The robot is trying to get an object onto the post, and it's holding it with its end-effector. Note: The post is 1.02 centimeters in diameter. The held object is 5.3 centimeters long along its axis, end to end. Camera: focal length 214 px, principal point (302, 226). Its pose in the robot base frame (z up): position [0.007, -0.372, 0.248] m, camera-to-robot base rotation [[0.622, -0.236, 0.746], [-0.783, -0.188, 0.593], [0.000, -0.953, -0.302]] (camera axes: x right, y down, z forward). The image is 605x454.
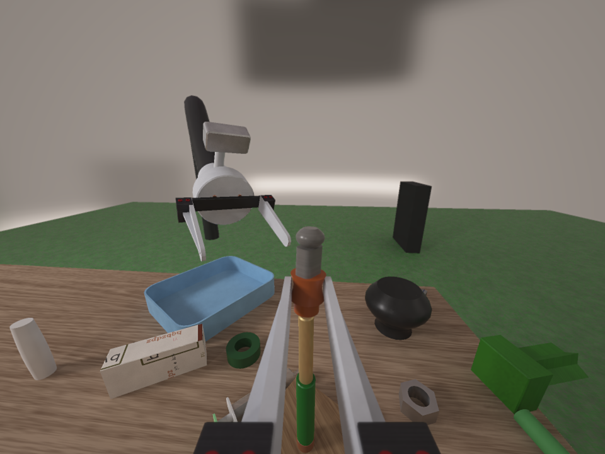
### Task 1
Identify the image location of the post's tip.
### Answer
(306, 314)
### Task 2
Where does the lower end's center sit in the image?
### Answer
(306, 310)
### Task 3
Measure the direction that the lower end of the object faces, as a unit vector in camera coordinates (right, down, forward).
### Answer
[-0.04, 0.98, 0.20]
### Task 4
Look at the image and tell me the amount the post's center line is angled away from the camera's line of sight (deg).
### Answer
50.1 degrees
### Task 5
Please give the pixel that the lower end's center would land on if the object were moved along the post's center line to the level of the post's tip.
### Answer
(306, 319)
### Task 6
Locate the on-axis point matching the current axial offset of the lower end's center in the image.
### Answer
(306, 305)
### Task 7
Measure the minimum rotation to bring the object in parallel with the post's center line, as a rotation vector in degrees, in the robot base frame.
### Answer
[2, -6, 0]
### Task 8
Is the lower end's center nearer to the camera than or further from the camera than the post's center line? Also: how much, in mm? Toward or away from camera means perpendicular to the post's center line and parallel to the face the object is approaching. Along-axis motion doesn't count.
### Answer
nearer, 4.2 mm
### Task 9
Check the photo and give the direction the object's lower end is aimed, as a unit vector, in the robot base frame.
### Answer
[-0.11, -0.03, -0.99]
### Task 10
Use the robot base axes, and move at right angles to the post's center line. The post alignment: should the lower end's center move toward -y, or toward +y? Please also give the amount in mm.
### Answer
+y, 2.6 mm
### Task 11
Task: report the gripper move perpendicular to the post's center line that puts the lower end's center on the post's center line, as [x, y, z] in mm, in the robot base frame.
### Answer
[3.3, 2.6, 0.0]
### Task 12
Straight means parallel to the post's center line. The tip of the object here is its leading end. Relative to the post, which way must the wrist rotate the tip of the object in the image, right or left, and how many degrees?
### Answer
Right, 2.4 degrees
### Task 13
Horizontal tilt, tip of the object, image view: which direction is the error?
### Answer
Left
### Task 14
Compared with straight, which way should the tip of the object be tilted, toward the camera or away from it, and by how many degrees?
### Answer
Away from the camera, 5.8°
